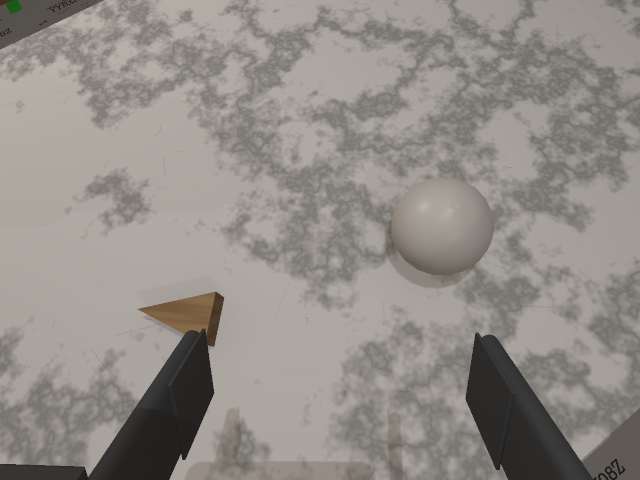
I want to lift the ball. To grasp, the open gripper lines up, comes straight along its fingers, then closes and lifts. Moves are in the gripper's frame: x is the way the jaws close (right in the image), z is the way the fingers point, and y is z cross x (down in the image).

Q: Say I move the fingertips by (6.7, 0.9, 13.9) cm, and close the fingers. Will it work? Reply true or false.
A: true

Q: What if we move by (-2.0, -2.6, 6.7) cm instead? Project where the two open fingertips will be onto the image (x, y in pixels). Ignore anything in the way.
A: (207, 208) and (373, 207)

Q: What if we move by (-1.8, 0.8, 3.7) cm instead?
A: (197, 314) and (382, 317)

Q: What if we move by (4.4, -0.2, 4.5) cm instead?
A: (361, 283) and (550, 284)

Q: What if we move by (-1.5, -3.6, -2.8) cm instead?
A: (49, 292) and (461, 296)

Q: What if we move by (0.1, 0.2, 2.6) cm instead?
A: (239, 317) and (447, 320)

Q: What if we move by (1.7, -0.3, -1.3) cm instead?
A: (261, 388) and (569, 395)

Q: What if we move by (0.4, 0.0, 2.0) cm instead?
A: (243, 321) and (462, 324)
